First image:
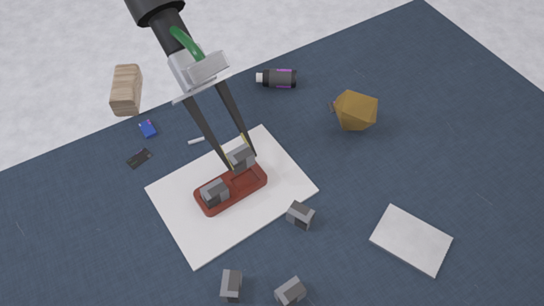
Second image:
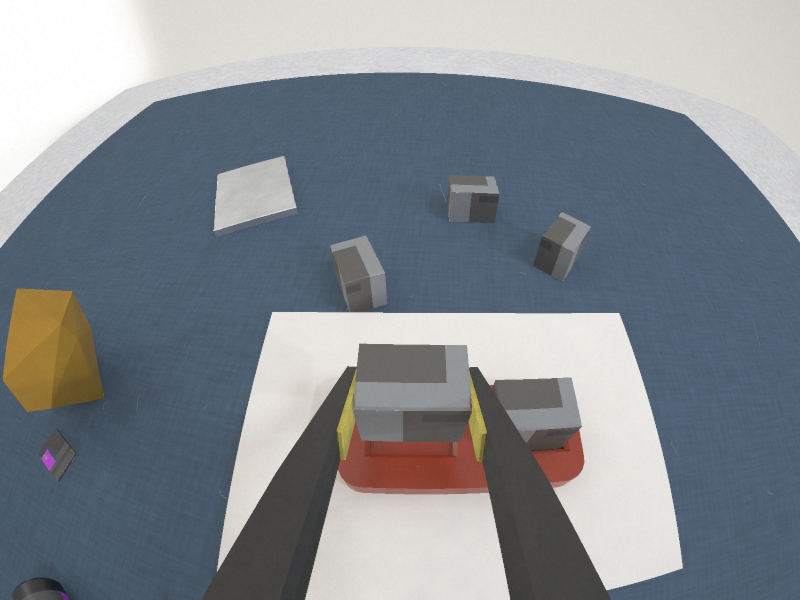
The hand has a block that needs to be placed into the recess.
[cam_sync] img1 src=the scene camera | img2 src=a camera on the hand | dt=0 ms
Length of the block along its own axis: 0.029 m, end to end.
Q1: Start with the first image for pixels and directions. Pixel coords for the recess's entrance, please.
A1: (245, 179)
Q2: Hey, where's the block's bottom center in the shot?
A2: (241, 164)
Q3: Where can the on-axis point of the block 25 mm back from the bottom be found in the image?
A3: (240, 154)
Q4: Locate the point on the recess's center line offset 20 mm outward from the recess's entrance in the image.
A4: (244, 172)
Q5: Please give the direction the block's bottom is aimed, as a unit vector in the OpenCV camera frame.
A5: [0.01, 0.56, 0.83]
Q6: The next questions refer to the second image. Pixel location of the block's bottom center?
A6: (411, 412)
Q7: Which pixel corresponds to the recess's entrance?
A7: (411, 427)
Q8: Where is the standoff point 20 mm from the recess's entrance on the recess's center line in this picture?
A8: (411, 409)
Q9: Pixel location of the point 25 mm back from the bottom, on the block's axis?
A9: (412, 381)
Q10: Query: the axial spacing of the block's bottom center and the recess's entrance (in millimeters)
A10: 33.3 mm
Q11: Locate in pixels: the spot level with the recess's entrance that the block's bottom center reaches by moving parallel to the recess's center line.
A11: (411, 442)
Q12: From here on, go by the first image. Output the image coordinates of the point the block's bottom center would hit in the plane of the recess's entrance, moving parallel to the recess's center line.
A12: (242, 175)
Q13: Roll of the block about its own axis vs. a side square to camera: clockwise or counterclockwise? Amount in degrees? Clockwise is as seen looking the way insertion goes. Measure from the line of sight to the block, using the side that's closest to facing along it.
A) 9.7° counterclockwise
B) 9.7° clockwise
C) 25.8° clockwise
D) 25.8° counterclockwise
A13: D
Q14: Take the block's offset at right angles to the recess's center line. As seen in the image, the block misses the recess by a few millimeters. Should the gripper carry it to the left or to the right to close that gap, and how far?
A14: To the right, 3.4 mm
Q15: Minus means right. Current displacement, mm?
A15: 3.4 mm
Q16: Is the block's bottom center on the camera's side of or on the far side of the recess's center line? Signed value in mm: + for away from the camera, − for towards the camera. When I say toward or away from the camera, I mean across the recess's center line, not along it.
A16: 6.7
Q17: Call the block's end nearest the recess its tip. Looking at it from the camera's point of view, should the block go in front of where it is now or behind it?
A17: front
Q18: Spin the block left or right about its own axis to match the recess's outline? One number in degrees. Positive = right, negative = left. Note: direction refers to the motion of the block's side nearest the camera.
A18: 0.0
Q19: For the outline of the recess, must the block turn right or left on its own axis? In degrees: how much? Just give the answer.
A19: 0.0°
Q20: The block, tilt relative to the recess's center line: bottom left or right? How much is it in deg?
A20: Right, 0.6°
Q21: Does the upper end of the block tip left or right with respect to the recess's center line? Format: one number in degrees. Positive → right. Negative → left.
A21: -0.6
